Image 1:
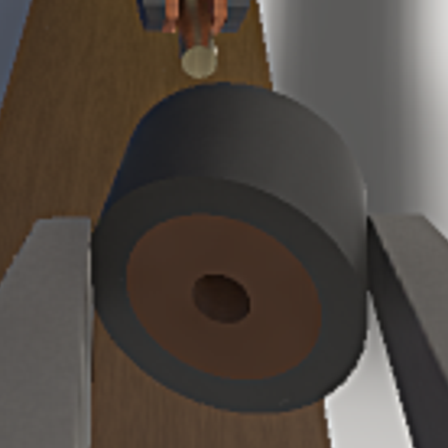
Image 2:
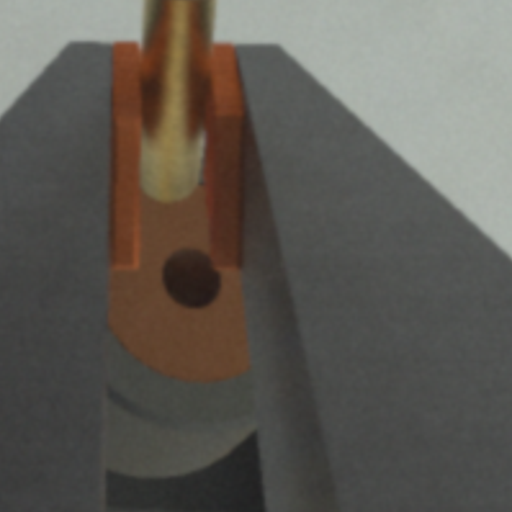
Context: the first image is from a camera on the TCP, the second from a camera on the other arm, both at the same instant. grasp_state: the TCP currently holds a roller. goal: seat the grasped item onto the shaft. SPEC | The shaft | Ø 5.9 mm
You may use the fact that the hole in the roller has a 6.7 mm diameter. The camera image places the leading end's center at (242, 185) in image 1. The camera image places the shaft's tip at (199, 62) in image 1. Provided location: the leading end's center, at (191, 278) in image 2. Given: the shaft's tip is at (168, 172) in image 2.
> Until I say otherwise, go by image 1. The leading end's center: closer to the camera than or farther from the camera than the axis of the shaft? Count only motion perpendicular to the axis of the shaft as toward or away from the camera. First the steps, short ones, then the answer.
Image 1: leading end at (242, 185), shaft at (199, 62)
Image 2: leading end at (191, 278), shaft at (168, 172)
Let g be the gap along the axis, d the offset away from image 1's camera, and s the offset to the right in image 1
s ≈ 3.2 mm
In image 1 it looks 16.2 mm out along the axis: 0.55 g + 0.84 d - 0.02 s = 16.2
In image 2 it looks 10.9 mm out along the axis: 0.39 g - 0.91 d + 0.11 s = 10.9
Solving: g = 28.6 mm, d = 0.7 mm
Final answer: Farther
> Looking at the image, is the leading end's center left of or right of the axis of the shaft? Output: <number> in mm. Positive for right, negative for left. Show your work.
Leading end at (242, 185), shaft at (199, 62)
Gap along the axis ≈ 28.6 mm
Pushed straight on, it lands at (219, 63)
Its miss has a component of 19.5 px right
Scale that way ≈ 6.08 px/mm
Offset = 19.5 / 6.08 = 3.2 mm
Final answer: 3.2
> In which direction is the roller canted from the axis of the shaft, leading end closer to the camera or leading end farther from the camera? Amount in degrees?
Farther, 3 degrees
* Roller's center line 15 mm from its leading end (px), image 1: (225, 271)
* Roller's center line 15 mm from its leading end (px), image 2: (153, 322)
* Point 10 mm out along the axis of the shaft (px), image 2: (165, 212)
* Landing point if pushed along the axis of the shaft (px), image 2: (203, 171)
